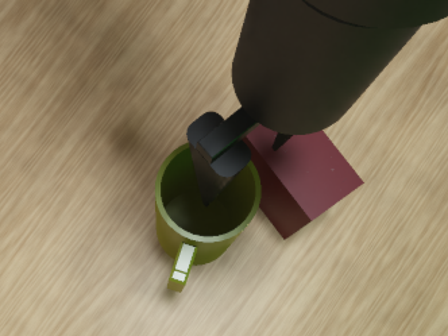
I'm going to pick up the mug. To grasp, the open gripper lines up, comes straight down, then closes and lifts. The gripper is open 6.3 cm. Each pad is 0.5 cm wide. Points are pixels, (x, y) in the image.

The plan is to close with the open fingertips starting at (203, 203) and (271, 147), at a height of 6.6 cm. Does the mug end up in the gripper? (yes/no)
yes
